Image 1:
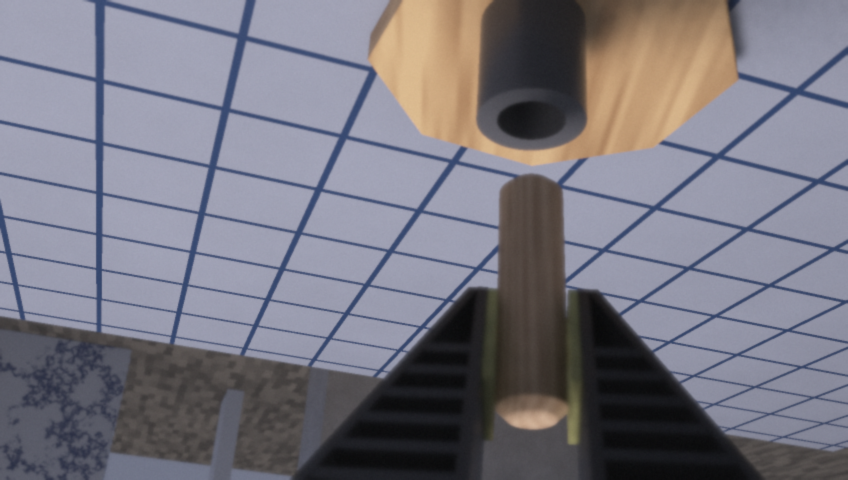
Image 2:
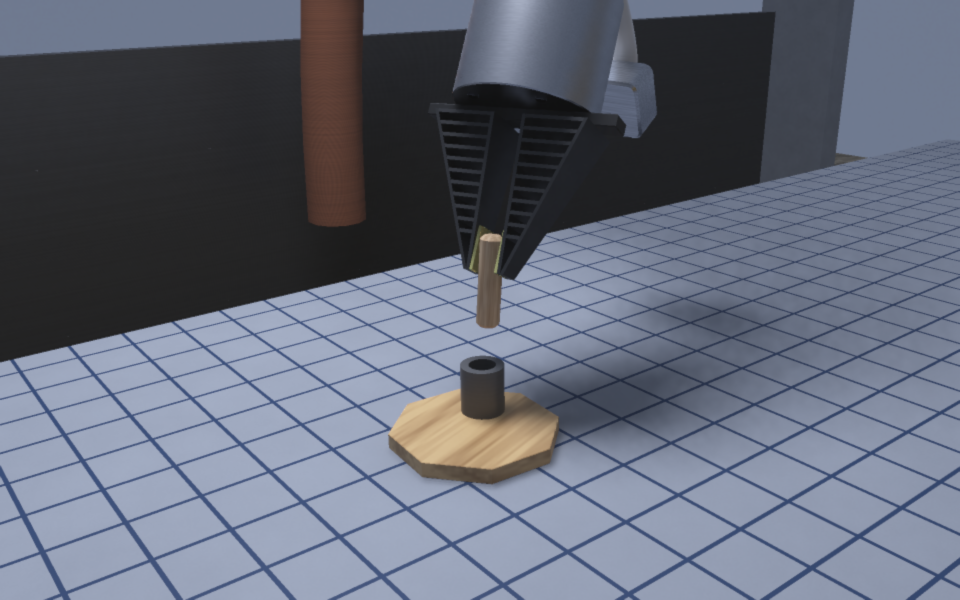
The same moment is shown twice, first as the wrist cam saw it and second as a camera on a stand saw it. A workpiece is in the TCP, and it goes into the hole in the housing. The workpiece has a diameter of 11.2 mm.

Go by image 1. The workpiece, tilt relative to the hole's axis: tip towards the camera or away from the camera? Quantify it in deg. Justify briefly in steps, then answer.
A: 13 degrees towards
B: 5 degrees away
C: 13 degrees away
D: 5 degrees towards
If it were straight, the workpiece would be seen about 60° from end-on
It's seen about 55° from end-on
Its back end leans 60 - 55 = 5° towards the camera, so its tip points away from the camera
So: B

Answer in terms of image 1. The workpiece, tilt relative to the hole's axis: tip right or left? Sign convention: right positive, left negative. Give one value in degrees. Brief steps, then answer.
Tip at [531, 186]
30 mm back along its center line: [531, 340]
If it were straight, that would be at [528, 347]
The difference has a component of 3.0 px right
At about 6.26 px/mm, that's 3.0 / 6.26 = 0.5 mm
Its back end leans asin(0.5 / 30) = 1° that way, so its tip points left
So: -1

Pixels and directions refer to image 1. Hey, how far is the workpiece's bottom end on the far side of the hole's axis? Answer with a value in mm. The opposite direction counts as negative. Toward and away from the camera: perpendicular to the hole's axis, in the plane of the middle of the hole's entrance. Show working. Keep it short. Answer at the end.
Image 1: tip at [531, 186], hole at [531, 121]
Image 2: tip at [487, 326], hole at [482, 364]
Let g be the gap along the axis, d the offset away from image 1's camera, and s the offset to the right in image 1
s ≈ 0.1 mm
In image 1 it looks 11.5 mm out along the axis: 0.83 g + 0.56 d = 11.5
In image 2 it looks 18.0 mm out along the axis: 0.91 g - 0.36 d - 0.2 s = 18.0
Solving: g = 17.6 mm, d = -5.6 mm
So: -5.6
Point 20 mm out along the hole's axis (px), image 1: [529, 213]
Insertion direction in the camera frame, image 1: [0.07, -0.89, 0.44]
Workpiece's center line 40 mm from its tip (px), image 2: [491, 242]
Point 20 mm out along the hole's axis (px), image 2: [481, 325]
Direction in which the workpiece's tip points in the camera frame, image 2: [-0.05, 0.96, 0.27]
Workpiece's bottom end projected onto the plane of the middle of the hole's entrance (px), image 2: [488, 360]
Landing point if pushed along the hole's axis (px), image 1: [532, 104]

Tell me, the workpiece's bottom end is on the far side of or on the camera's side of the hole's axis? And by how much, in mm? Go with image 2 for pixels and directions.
Far side, 4.7 mm
